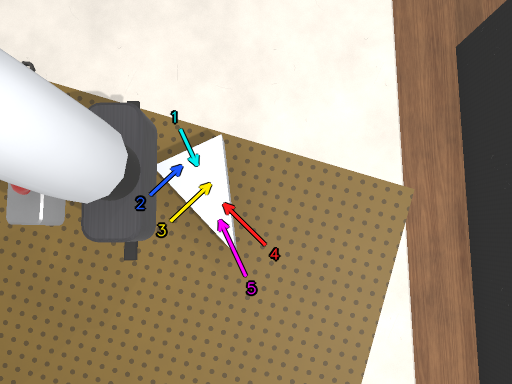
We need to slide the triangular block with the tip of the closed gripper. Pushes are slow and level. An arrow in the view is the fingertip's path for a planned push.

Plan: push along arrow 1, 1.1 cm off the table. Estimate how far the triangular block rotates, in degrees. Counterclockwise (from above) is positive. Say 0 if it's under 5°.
0
